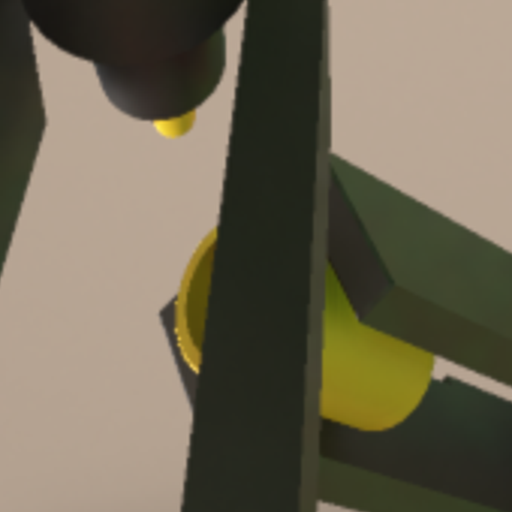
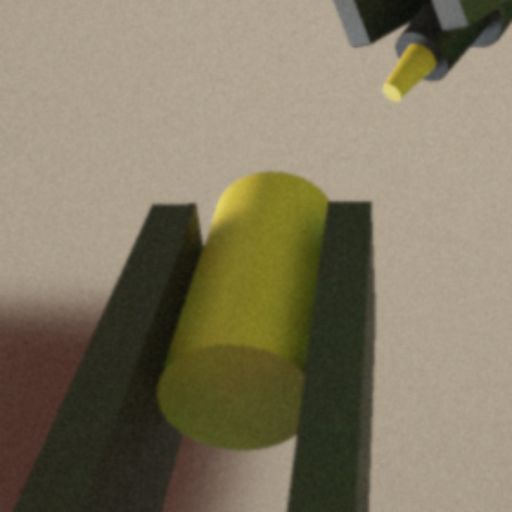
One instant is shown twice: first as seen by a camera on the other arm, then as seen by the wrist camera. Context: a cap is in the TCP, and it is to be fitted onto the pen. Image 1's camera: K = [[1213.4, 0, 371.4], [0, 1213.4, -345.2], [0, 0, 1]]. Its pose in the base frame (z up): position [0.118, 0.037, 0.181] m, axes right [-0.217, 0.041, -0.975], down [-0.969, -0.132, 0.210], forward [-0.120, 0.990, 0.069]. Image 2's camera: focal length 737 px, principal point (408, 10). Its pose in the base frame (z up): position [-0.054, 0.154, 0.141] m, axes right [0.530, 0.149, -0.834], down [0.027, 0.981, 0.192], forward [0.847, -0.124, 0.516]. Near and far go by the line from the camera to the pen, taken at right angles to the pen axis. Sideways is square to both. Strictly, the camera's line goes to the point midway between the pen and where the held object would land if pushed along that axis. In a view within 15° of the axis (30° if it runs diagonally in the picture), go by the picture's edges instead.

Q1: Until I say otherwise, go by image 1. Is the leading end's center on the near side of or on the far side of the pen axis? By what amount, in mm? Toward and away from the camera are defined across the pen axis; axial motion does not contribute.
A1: Near side, 4.2 mm
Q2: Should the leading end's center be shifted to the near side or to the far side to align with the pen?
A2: Far side
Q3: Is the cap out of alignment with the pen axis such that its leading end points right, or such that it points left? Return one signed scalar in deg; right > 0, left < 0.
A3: -34
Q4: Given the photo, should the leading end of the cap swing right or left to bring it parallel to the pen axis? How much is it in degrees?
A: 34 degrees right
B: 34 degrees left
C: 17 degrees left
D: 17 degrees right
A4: A
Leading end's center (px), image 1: (232, 291)
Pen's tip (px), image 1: (175, 118)
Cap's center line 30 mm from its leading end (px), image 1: (376, 350)
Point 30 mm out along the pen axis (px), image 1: (202, 246)
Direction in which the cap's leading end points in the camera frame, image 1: [-0.57, -0.57, -0.59]
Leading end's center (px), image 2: (276, 218)
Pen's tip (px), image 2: (391, 92)
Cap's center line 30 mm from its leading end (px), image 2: (237, 395)
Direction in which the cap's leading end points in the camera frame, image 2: [-0.01, -0.43, 0.90]
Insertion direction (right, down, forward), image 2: [0.51, -0.56, 0.65]
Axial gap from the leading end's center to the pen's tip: 34.5 mm
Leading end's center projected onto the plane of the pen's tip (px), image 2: (395, 77)
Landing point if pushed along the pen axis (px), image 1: (206, 150)
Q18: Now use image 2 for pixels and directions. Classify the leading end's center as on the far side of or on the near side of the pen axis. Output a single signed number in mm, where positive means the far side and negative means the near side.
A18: -4.6
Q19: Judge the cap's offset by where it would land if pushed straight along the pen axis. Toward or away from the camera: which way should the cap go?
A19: Away from the camera
